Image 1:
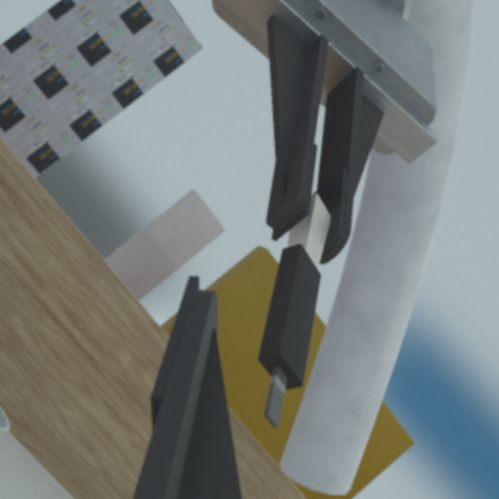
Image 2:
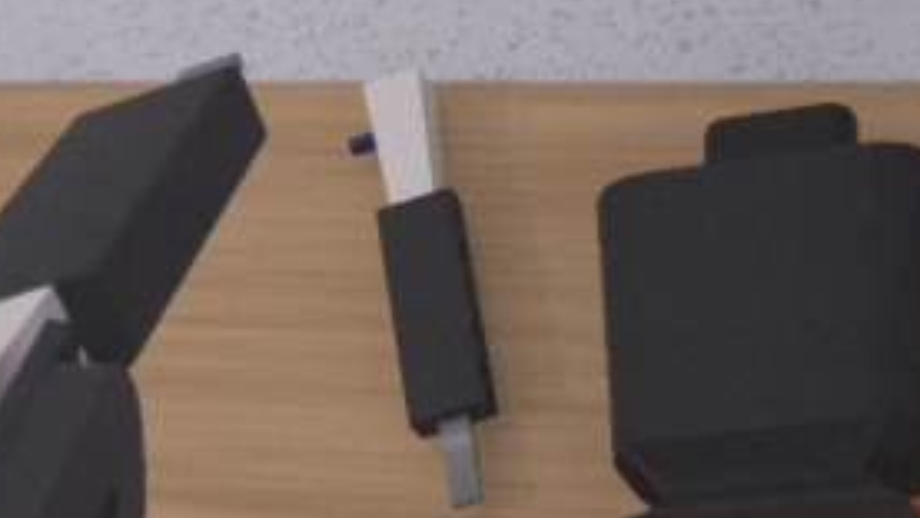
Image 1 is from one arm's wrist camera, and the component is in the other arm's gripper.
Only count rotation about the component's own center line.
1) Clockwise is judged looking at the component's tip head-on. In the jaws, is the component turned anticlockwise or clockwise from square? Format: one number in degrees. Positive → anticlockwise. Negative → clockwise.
-21.0
